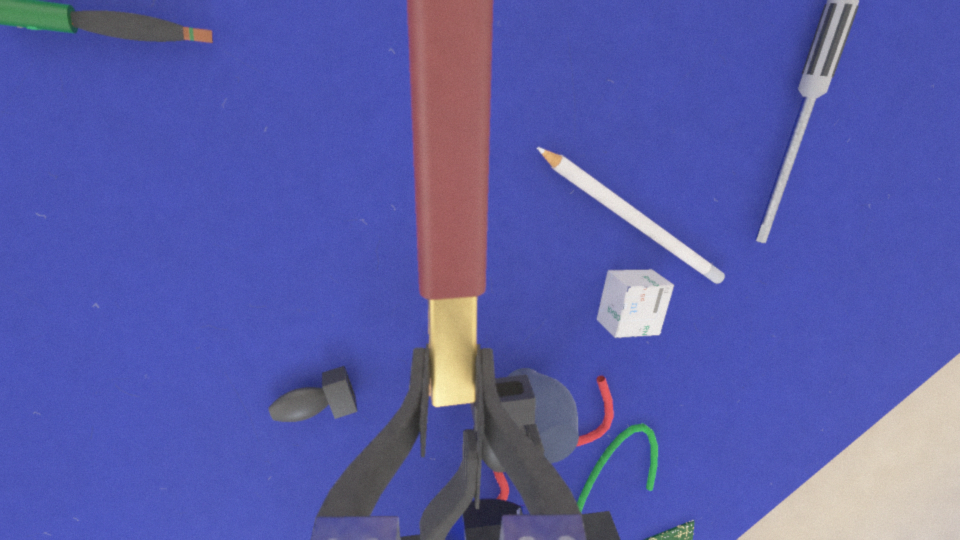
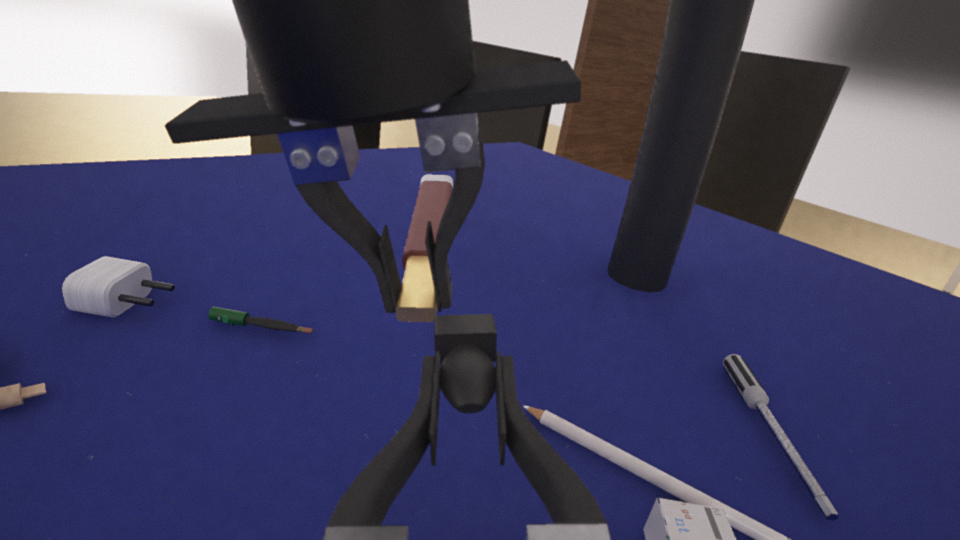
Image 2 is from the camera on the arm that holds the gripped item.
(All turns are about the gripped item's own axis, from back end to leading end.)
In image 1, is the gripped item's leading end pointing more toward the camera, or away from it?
Toward
